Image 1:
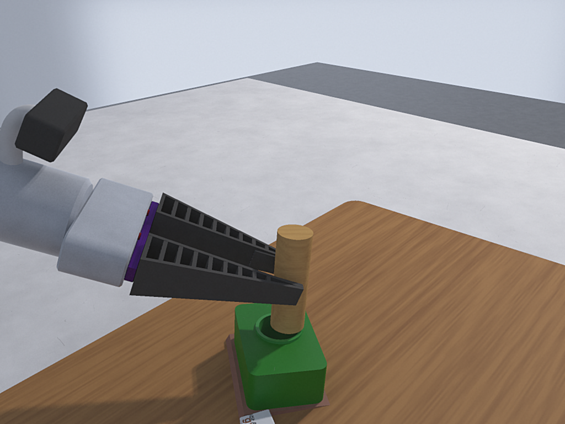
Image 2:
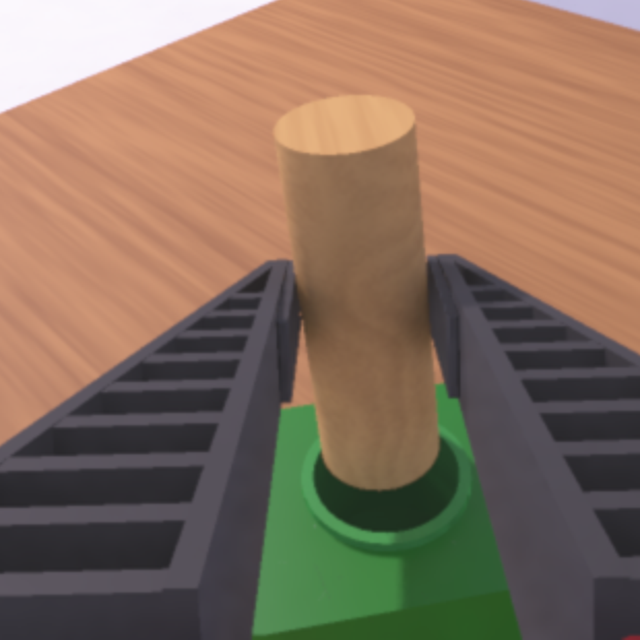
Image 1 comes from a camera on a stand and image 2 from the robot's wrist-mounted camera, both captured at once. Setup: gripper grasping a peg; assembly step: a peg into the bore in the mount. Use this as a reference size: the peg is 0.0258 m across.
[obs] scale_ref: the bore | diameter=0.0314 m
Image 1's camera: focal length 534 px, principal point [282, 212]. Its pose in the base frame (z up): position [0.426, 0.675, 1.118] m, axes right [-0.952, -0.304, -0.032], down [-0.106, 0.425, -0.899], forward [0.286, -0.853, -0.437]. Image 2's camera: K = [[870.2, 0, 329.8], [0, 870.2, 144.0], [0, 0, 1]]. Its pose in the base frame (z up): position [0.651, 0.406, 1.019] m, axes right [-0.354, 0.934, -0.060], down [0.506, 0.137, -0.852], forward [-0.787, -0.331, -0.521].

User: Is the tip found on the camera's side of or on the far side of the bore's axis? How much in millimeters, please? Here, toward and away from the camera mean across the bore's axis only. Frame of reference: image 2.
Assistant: 5.9 mm to the far side
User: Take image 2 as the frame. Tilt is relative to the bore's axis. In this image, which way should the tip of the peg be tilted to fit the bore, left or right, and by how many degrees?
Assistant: Left, 2 degrees
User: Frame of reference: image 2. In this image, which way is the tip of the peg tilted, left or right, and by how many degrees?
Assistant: Right, 2 degrees
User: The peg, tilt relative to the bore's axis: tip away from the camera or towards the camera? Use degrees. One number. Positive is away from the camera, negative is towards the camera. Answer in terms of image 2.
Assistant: -1
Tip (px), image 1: [287, 323]
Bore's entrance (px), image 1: [279, 326]
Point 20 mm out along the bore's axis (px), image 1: [280, 304]
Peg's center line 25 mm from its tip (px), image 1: [289, 295]
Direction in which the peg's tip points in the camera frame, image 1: [-0.07, 0.92, 0.39]
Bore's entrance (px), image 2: [385, 471]
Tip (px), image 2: [380, 443]
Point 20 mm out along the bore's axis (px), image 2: [381, 400]
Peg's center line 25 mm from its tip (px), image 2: [370, 352]
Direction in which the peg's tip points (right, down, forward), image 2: [0.11, 0.90, 0.43]
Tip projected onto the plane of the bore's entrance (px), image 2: [380, 450]
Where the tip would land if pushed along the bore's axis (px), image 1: [287, 326]
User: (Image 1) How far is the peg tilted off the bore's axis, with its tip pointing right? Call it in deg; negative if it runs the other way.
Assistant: -1
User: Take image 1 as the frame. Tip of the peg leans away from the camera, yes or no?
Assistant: No
